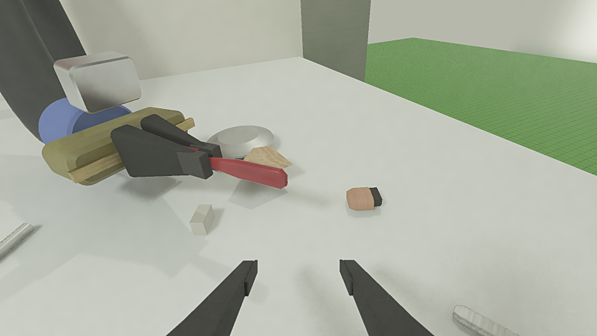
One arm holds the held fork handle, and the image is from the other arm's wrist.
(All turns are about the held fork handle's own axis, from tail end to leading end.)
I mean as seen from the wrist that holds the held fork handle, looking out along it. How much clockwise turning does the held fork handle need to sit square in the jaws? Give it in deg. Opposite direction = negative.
7
